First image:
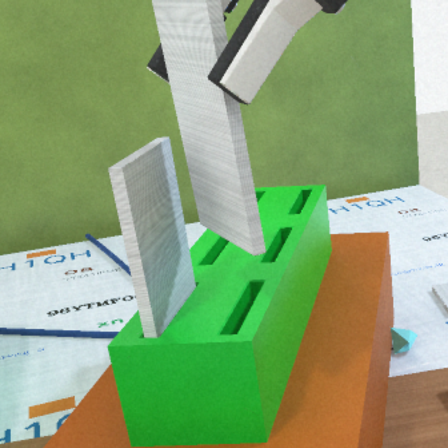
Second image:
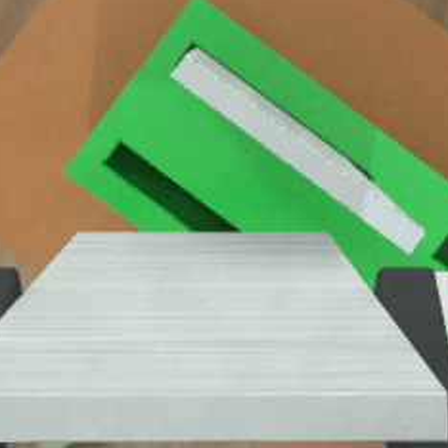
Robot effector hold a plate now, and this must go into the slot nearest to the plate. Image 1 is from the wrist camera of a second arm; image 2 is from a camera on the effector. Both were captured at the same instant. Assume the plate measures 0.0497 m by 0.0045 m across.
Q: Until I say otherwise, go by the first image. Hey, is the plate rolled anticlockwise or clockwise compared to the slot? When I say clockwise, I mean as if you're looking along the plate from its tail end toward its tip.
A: Anticlockwise
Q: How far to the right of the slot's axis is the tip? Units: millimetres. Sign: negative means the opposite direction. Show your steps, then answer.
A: Tip at (231, 237), slot at (243, 304)
Gap along the axis ≈ 26.9 mm
Pushed straight in, it lands at (241, 305)
Its miss has a component of 1.7 px to the left
Scale that way ≈ 2.68 px/mm
Offset = 1.7 / 2.68 = 0.6 mm
=> -0.6
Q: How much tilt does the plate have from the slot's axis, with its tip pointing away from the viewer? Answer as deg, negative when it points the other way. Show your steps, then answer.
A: If it were straight, the plate would be seen about 73° from end-on
It's seen about 72° from end-on
Its tail end leans 73 - 72 = 1° toward the viewer, so its tip points away from the viewer
=> 1
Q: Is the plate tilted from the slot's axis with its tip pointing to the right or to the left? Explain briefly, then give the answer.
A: Tip at (231, 237)
50 mm back along its center line: (203, 98)
If it were straight, that would be at (209, 97)
The difference has a component of 6.5 px to the left
At about 3.02 px/mm, that's 6.5 / 3.02 = 2.2 mm
Its tail end leans asin(2.2 / 50) = 3° that way, so its tip points to the right
=> Right
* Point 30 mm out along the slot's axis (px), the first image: (231, 229)
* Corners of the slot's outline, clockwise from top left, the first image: (249, 280), (264, 279), (236, 333), (218, 334)
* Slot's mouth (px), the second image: (202, 220)
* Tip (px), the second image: (202, 243)
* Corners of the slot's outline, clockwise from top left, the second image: (120, 141), (301, 277), (285, 300), (103, 164)
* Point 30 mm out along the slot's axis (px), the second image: (200, 250)
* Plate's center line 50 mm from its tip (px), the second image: (199, 301)
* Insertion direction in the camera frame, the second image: [-0.02, 0.05, 1.00]
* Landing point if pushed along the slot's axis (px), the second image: (204, 218)
